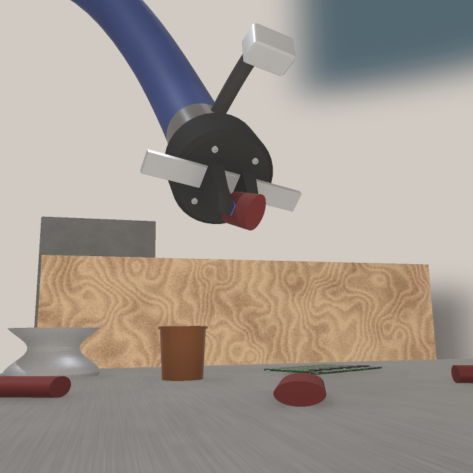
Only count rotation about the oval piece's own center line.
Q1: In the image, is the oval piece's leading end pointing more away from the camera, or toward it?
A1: Toward
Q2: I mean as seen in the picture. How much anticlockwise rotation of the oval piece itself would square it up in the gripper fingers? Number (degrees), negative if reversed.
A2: 8
